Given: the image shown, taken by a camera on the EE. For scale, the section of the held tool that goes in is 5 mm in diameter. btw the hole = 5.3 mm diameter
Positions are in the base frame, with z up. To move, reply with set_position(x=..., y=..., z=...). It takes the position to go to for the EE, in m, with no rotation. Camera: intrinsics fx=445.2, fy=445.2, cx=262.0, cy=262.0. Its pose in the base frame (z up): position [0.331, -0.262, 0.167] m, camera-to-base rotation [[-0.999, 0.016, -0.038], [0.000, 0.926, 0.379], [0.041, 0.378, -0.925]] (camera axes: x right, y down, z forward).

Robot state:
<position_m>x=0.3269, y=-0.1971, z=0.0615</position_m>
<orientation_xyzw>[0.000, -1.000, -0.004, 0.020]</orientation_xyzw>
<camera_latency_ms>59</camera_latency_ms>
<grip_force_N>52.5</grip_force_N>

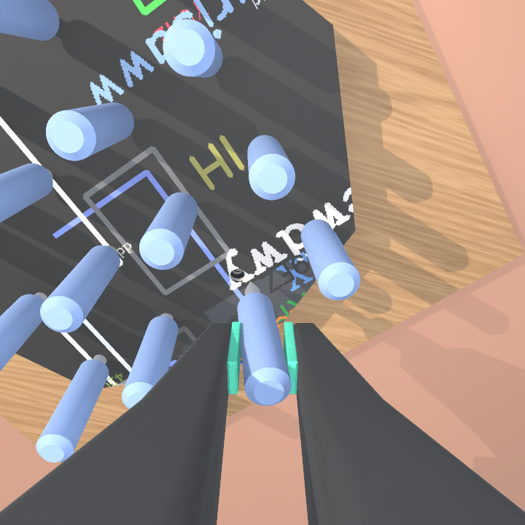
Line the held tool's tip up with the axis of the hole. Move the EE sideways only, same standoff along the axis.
set_position(x=0.3315, y=-0.1961, z=0.0615)
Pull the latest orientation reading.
[0.000, -1.000, -0.004, 0.020]
